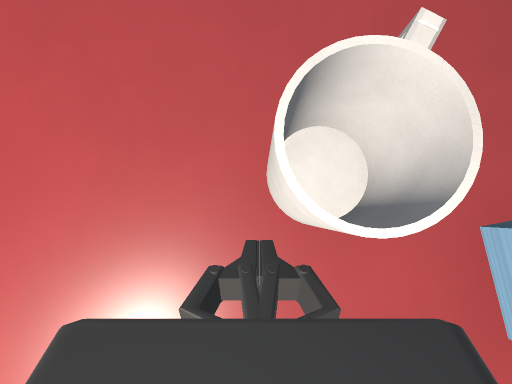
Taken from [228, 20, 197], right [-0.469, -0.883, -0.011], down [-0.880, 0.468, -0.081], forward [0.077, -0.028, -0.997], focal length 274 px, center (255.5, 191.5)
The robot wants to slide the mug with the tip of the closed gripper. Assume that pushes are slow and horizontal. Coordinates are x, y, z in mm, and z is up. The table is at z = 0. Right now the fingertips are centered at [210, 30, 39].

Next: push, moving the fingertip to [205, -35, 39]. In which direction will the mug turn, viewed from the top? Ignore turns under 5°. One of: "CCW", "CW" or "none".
CCW
